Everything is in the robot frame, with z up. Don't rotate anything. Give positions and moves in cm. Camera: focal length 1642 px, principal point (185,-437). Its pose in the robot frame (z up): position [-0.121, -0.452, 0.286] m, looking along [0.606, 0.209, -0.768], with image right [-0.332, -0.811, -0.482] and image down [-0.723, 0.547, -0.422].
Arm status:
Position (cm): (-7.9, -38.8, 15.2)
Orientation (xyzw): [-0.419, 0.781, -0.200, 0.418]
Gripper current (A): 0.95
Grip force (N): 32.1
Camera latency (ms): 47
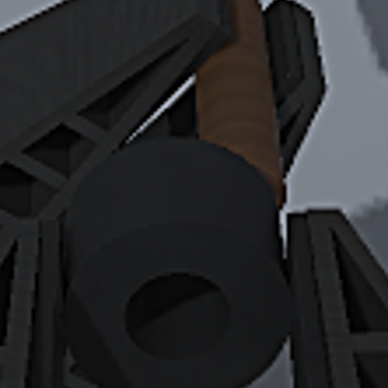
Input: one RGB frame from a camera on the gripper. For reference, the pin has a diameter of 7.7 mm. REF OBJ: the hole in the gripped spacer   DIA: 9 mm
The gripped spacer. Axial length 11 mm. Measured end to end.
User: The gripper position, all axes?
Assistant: (-7.9, -38.8, 15.2)
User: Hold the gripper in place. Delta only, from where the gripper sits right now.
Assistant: (0.0, 0.0, 0.0)
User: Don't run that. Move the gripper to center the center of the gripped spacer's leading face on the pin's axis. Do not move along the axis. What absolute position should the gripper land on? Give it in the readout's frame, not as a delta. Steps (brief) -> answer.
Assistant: Now at (-7.9, -38.8, 15.2)
Move by (-0.2, -0.5, -0.4)
x: -7.9 - 0.2 = -8.1
y: -38.8 - 0.5 = -39.3
z: 15.2 - 0.4 = 14.8
Answer: (-8.1, -39.3, 14.8)
